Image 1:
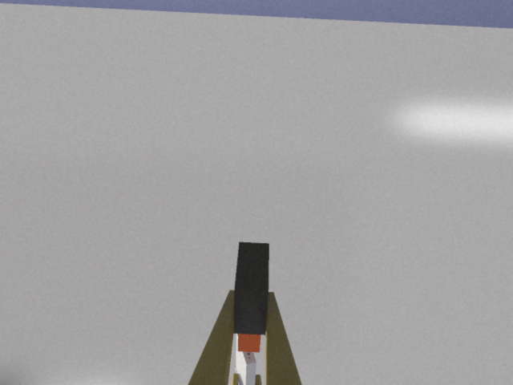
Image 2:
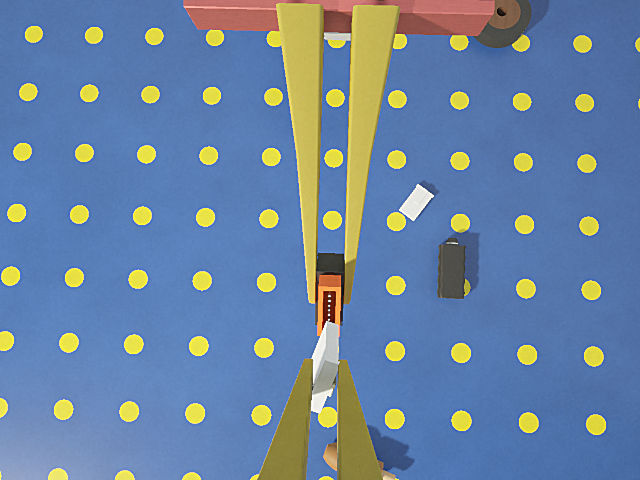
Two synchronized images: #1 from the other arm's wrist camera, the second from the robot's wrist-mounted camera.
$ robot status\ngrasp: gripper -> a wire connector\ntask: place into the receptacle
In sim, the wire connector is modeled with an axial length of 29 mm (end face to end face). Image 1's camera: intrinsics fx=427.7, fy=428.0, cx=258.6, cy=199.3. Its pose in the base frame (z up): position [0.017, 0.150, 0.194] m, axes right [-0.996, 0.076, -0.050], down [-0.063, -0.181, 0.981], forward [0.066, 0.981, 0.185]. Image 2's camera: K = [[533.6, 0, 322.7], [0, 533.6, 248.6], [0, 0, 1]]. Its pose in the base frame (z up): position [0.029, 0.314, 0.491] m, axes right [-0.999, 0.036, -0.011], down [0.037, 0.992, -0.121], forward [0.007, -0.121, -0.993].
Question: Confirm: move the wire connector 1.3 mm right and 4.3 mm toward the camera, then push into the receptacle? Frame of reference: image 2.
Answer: Not yet. Turn the wire connector 18° counterclockwise, as seen from its rear end. Then make that move, and push it straight in.
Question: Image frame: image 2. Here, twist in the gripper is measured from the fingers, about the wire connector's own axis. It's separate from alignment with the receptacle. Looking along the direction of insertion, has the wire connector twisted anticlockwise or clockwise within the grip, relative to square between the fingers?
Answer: clockwise
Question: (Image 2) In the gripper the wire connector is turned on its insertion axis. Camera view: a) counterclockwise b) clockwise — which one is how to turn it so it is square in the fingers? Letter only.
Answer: a
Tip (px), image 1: (246, 346)
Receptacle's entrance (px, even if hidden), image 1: (249, 329)
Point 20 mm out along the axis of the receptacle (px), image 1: (248, 358)
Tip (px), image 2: (324, 342)
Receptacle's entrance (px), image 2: (329, 311)
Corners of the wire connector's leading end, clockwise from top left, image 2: (326, 320), (338, 324), (322, 363), (310, 359)
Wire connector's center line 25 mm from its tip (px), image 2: (322, 379)
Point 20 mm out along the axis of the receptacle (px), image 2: (328, 335)
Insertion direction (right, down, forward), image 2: [0.02, -0.31, 0.95]
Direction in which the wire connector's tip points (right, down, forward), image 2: [0.02, -0.31, 0.95]
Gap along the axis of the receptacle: 17.3 mm
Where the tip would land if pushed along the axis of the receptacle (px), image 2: (325, 321)
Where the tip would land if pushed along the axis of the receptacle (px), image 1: (247, 321)
